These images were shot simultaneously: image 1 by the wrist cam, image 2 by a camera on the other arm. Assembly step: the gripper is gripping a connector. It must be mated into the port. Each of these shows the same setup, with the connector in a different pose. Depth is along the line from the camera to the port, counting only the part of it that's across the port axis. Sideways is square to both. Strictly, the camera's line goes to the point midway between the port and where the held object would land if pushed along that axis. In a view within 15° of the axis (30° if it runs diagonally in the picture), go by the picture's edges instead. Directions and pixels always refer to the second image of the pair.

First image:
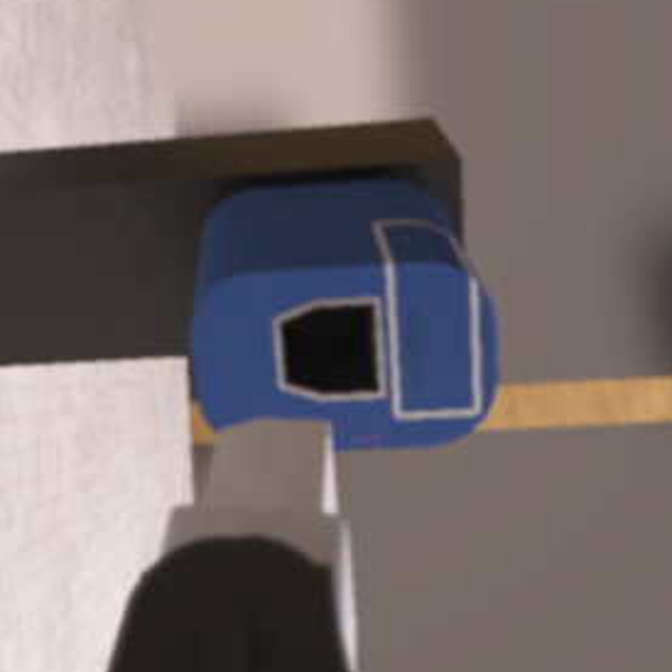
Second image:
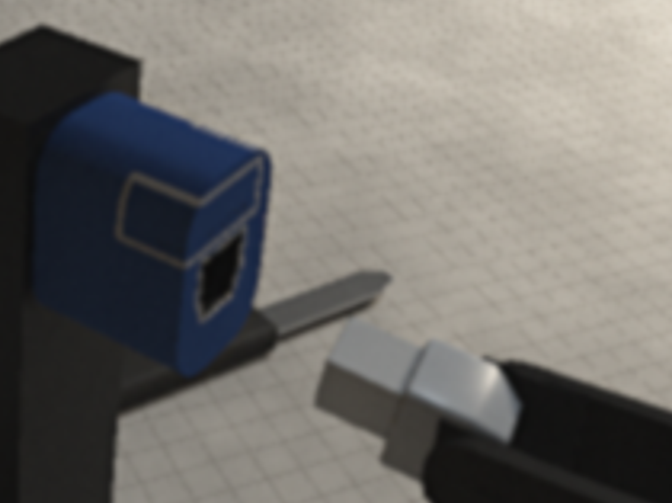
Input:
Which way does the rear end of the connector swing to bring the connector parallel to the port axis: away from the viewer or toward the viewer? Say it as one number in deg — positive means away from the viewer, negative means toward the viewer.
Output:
-11

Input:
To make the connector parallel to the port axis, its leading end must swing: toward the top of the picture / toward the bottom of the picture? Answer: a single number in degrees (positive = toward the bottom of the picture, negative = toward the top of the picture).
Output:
0

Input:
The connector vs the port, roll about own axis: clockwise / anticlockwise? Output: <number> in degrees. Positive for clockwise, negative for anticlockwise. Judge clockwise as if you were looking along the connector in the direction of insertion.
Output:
0

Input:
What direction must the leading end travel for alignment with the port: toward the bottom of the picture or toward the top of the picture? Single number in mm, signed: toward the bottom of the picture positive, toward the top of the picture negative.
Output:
-6.0

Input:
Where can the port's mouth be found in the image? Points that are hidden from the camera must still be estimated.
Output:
(220, 275)

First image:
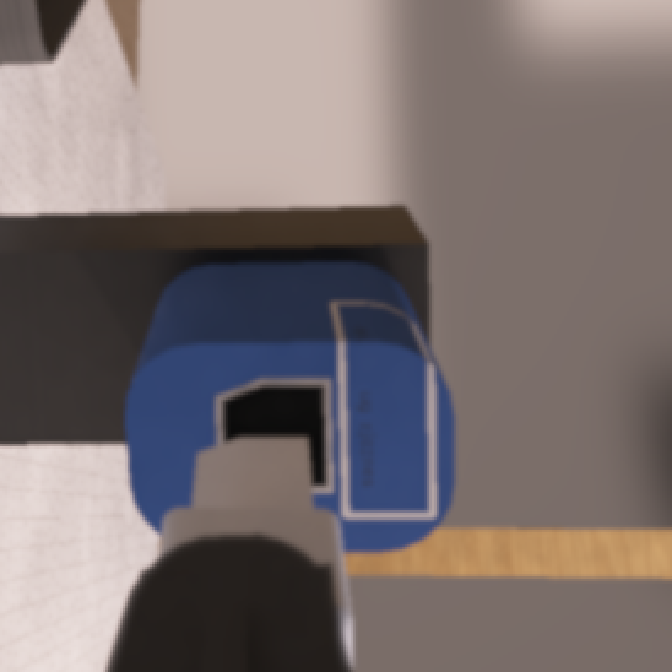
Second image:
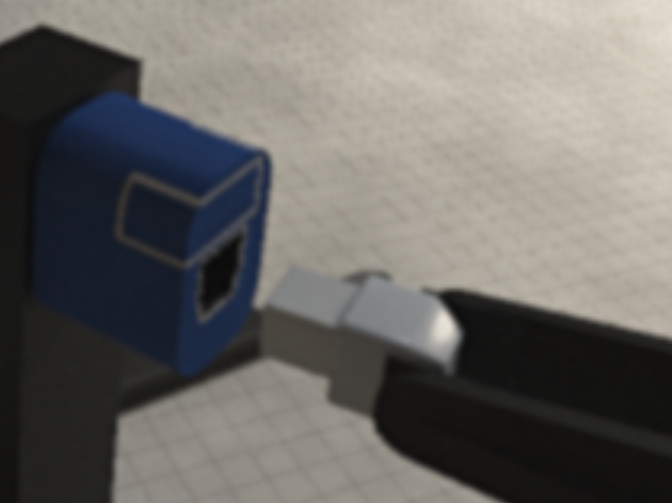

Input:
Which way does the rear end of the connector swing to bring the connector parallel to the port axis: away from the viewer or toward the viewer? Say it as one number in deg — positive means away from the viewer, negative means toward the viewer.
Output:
-5

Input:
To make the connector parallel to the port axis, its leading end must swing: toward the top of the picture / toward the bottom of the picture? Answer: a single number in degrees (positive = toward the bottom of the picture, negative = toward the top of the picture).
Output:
-5

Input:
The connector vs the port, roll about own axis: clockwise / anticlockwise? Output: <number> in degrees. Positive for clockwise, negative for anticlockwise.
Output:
1

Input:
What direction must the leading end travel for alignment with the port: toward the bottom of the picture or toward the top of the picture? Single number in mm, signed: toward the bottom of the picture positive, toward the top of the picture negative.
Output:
-1.9

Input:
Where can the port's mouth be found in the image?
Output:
(220, 275)

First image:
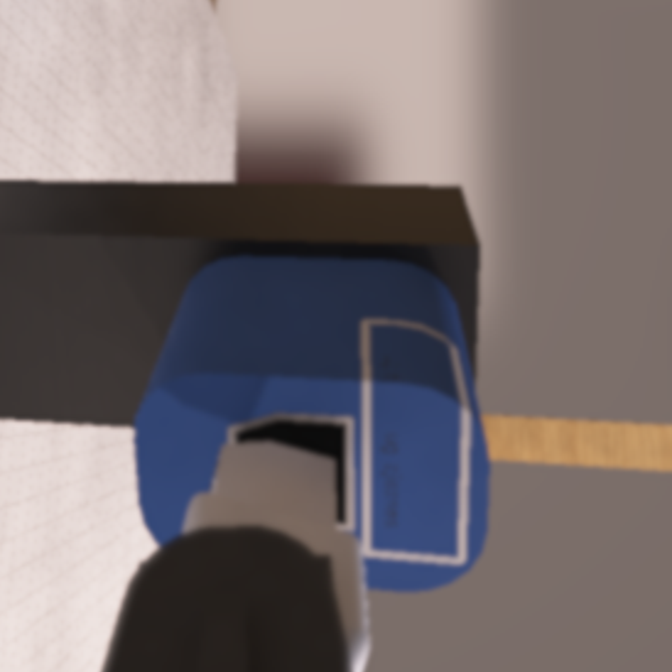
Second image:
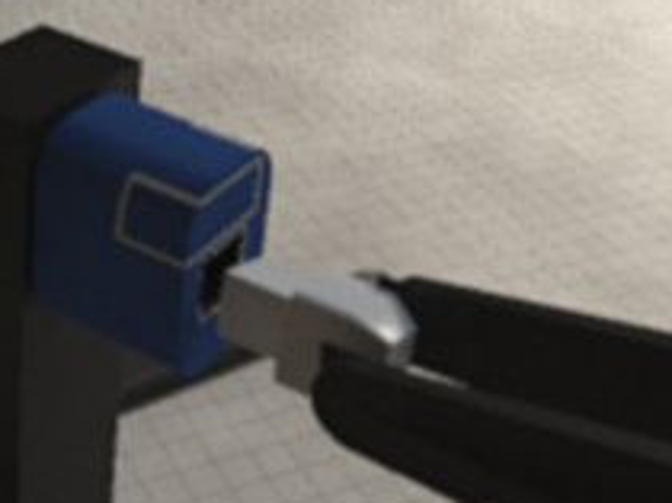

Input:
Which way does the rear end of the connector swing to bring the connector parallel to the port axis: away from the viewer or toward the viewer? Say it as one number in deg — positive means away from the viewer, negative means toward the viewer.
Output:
3

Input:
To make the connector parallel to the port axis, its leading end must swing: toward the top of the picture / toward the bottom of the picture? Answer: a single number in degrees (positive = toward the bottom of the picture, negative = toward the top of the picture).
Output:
-1

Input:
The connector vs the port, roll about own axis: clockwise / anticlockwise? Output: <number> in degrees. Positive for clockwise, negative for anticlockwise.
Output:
15

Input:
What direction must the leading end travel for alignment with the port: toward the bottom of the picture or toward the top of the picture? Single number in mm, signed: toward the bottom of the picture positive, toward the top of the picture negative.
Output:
-1.9

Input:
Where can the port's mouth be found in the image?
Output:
(220, 275)

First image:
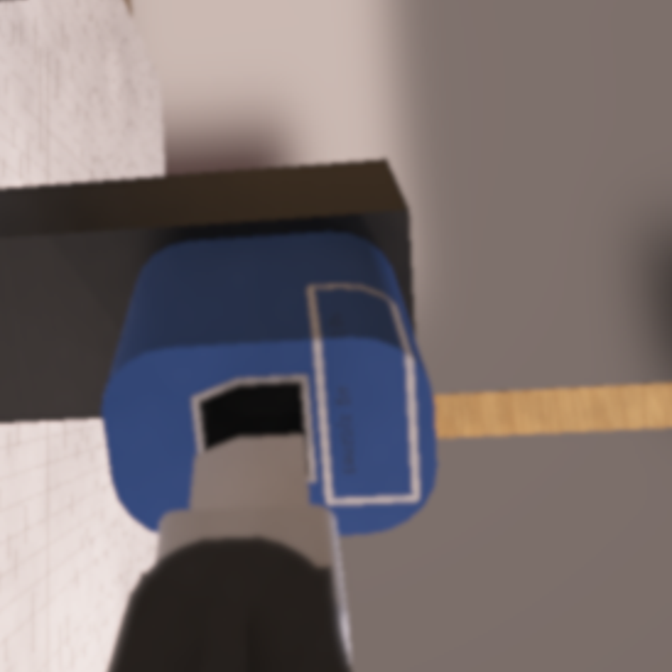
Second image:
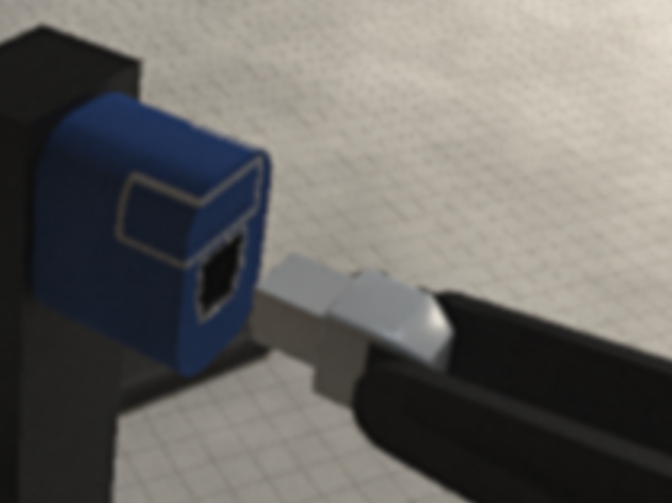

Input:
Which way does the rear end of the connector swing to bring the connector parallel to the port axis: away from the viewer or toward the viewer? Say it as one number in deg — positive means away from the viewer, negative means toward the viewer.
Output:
0

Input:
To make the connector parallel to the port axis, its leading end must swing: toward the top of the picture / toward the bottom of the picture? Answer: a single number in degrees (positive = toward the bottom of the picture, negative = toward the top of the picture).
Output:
0

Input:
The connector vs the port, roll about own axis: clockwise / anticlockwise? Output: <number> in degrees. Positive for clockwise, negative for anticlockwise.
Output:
0

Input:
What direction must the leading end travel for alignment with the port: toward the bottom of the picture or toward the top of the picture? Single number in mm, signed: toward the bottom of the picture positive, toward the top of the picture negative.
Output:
0.0

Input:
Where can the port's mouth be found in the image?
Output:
(220, 275)
